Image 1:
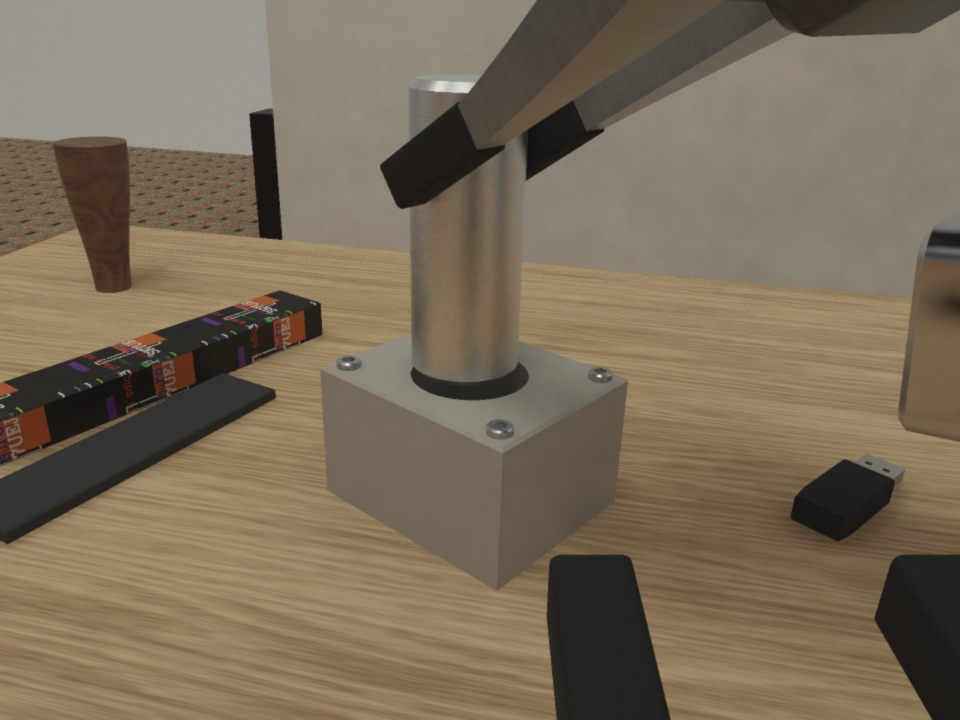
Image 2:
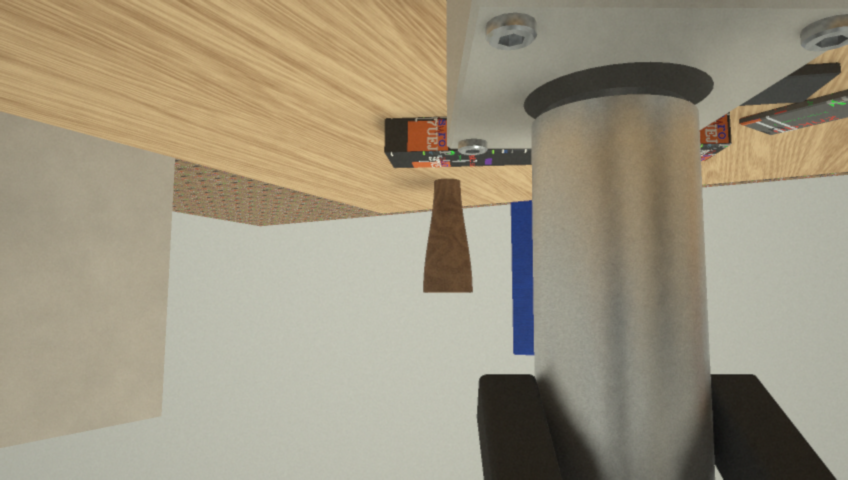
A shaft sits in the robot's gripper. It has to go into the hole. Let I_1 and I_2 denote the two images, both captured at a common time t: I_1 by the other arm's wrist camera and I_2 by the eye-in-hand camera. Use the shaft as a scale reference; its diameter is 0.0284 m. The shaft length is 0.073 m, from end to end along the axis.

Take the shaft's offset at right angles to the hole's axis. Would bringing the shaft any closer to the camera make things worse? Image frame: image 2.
No
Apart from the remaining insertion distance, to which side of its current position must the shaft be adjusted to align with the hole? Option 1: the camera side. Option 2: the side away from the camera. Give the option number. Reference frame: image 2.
1
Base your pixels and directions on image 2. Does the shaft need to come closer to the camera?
Yes.
